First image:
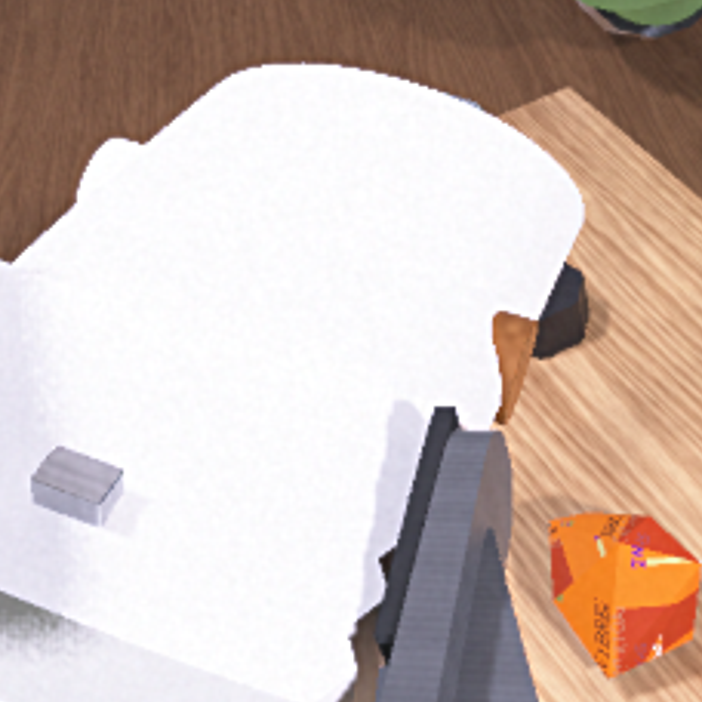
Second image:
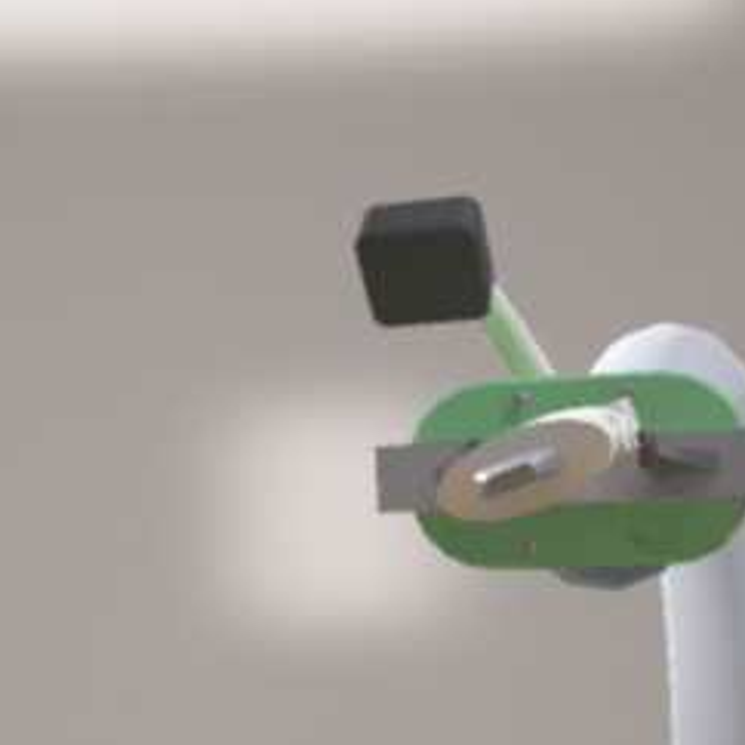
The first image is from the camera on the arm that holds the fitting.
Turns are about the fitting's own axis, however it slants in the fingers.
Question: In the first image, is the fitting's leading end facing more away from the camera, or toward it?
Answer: Away
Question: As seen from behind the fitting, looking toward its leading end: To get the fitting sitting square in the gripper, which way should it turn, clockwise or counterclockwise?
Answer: Counterclockwise
